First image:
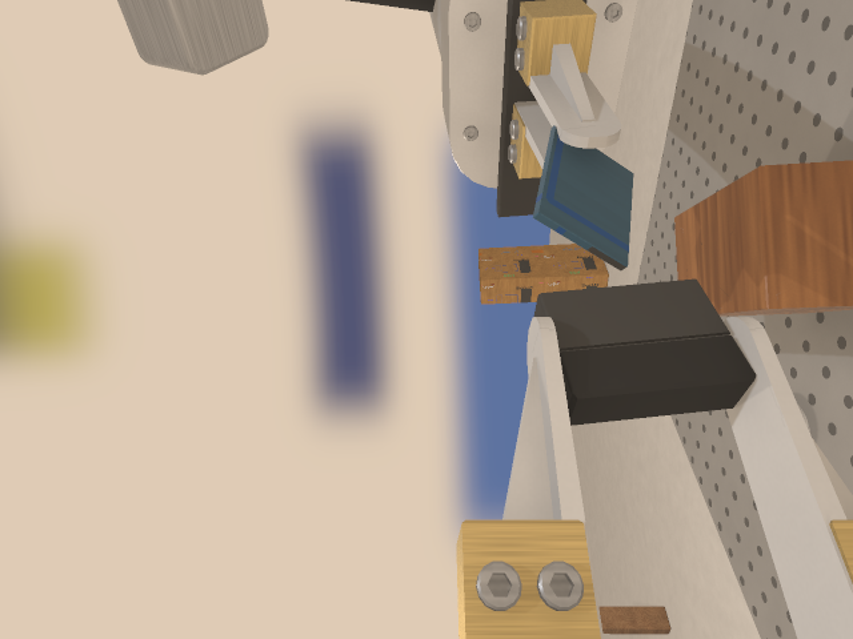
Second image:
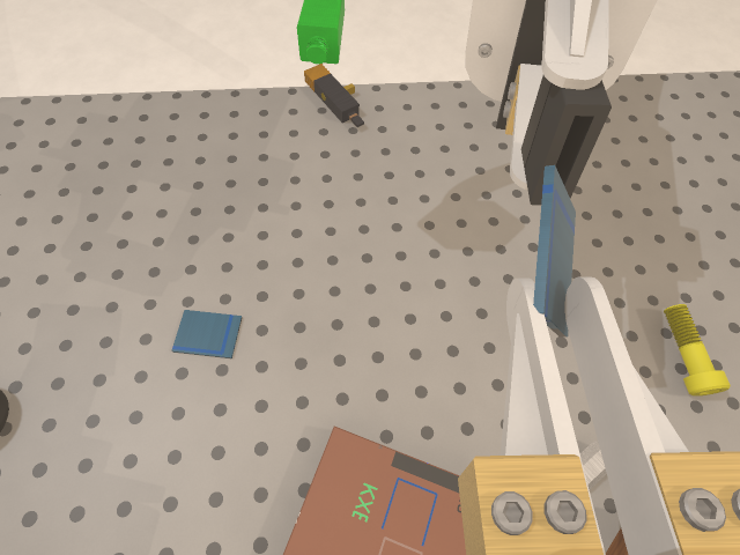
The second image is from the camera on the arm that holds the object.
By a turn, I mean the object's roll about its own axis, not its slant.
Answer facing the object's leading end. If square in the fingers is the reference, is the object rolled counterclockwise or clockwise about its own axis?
clockwise

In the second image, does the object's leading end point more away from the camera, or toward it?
away

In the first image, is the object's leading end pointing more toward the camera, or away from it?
toward
